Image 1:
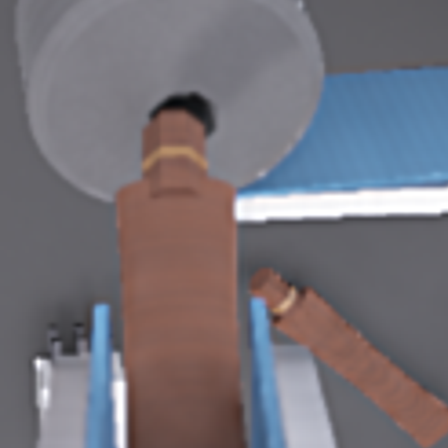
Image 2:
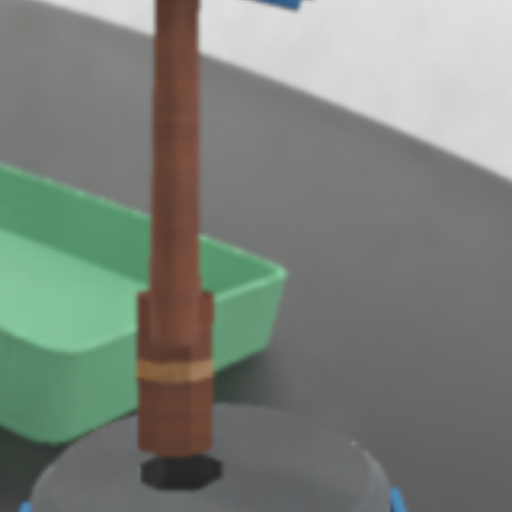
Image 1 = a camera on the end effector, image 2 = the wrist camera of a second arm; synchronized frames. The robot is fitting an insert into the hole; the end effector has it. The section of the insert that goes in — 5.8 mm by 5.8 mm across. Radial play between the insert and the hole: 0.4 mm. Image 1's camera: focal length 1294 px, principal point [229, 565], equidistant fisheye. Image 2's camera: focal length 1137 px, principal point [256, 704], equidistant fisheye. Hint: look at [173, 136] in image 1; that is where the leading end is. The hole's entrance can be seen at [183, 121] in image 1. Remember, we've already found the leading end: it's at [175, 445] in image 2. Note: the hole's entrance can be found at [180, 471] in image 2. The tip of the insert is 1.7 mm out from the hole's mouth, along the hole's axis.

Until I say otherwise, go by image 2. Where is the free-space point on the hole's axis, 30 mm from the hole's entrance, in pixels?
[162, 85]
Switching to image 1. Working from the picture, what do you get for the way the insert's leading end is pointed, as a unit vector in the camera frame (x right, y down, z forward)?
[-0.05, -0.80, 0.60]
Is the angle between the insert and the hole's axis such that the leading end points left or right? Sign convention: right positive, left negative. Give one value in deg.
+7.8
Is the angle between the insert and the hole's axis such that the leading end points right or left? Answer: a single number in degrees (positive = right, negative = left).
+7.8
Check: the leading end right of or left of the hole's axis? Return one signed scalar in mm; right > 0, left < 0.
-1
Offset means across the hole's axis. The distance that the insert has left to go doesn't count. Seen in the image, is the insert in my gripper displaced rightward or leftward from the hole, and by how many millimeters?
Leftward, 1 mm
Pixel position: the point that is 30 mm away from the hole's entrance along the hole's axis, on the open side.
[249, 342]
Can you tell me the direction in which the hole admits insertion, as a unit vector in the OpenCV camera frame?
[-0.20, -0.81, 0.55]
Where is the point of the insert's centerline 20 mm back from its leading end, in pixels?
[178, 272]
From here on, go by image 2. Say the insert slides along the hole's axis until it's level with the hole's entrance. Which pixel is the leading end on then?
[176, 464]
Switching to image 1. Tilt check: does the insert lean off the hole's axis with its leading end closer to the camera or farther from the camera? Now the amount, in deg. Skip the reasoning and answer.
4.1° farther
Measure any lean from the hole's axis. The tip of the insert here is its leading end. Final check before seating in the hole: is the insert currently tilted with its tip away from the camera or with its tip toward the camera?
It is tilted with its tip 4.1° away from the camera.
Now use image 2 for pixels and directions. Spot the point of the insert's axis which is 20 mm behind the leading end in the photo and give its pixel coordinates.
[175, 190]
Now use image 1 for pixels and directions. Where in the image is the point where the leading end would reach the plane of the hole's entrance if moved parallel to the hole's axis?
[170, 125]
